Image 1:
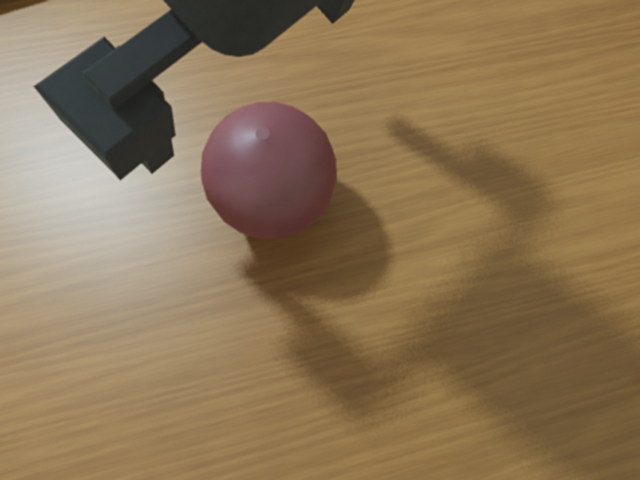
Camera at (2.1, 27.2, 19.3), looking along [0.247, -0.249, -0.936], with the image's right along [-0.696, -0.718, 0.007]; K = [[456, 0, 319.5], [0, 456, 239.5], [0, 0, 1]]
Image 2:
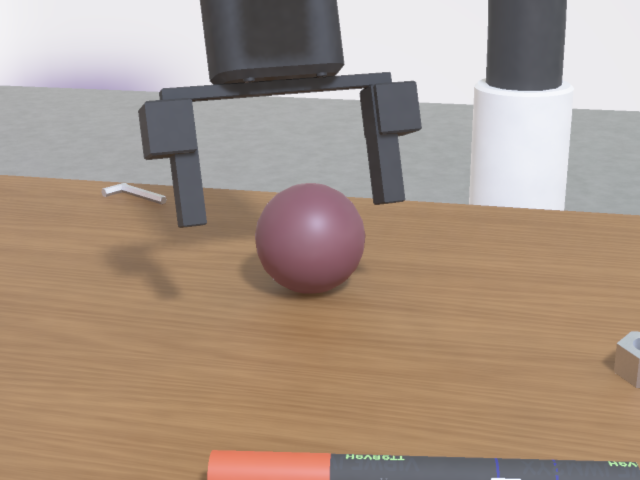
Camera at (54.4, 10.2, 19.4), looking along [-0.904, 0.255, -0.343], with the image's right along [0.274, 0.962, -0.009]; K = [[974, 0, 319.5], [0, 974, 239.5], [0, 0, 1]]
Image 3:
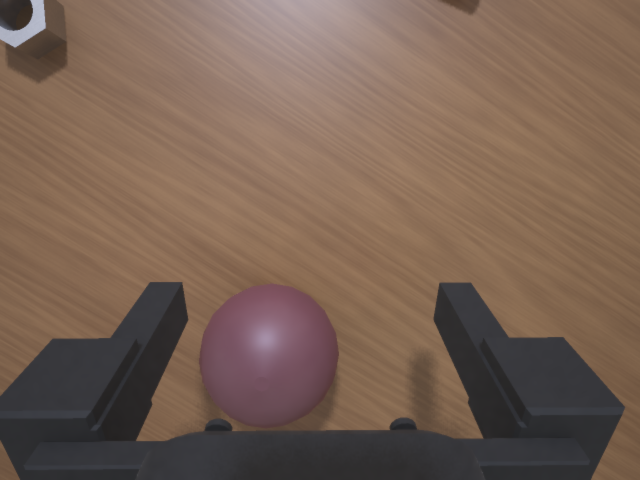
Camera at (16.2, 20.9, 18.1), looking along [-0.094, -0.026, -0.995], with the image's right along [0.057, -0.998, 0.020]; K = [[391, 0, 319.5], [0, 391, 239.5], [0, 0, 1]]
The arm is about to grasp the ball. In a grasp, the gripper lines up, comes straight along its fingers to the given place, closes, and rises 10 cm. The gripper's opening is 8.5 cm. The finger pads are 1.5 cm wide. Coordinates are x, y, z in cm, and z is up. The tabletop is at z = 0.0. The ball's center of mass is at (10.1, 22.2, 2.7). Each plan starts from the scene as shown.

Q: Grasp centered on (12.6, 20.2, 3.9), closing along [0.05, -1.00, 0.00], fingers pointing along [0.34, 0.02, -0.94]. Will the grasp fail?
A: Yes.

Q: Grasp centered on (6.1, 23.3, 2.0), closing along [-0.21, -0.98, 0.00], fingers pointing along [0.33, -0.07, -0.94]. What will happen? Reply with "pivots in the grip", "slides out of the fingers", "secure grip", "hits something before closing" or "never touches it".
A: never touches it
